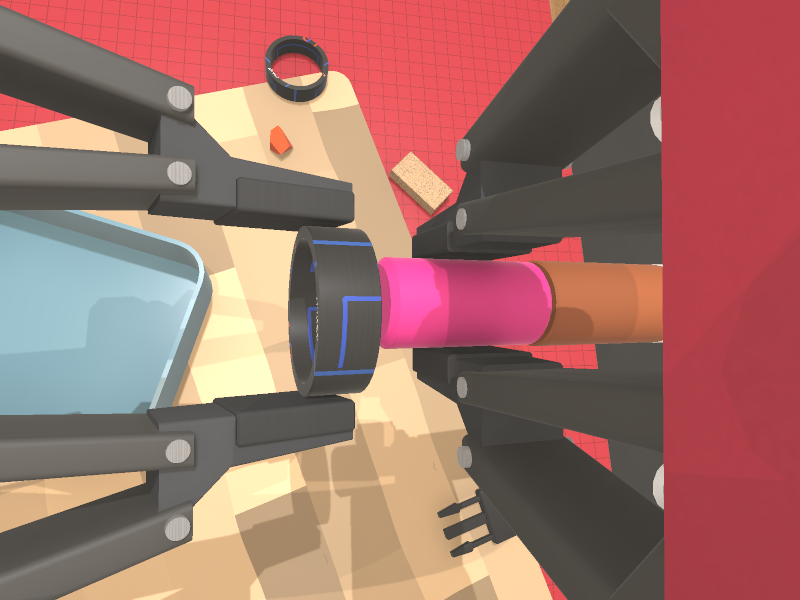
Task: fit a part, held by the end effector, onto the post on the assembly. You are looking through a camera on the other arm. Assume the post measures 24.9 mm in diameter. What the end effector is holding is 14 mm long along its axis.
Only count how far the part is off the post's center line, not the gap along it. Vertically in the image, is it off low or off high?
Low

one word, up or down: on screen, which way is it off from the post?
down

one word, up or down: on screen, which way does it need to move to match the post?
up
